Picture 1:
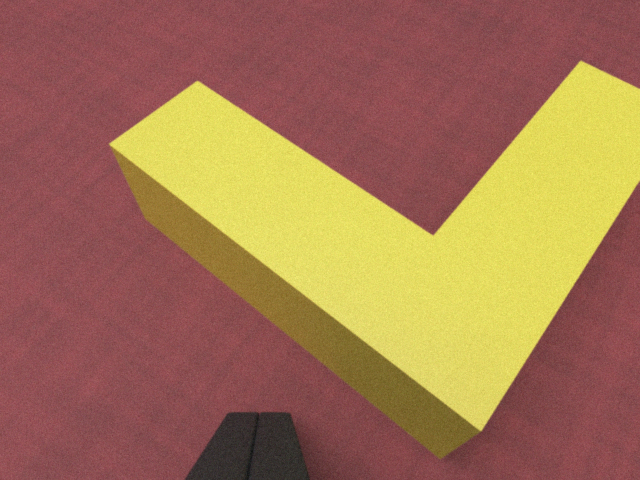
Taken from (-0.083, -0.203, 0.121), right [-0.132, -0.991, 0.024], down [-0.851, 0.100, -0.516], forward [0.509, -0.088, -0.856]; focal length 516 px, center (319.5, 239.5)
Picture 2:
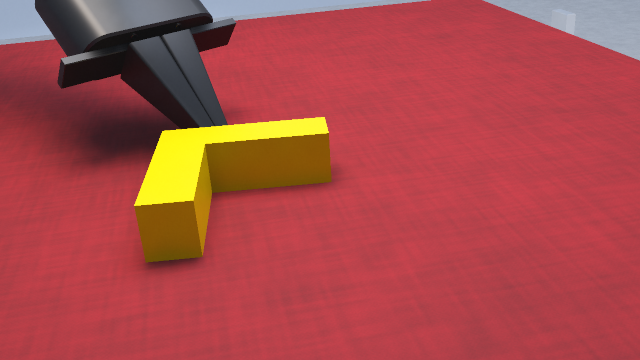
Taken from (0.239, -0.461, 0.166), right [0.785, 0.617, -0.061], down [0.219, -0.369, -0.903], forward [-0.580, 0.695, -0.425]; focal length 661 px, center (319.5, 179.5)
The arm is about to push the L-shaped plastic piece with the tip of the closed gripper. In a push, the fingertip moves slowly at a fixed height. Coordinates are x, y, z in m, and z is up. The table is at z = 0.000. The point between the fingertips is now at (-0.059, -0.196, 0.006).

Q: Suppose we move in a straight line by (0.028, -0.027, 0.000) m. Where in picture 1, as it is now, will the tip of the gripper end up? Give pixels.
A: (361, 295)

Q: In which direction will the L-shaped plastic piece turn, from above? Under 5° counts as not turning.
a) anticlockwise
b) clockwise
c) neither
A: c

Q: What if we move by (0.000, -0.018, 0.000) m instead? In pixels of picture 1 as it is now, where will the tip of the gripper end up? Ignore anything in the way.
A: (341, 415)
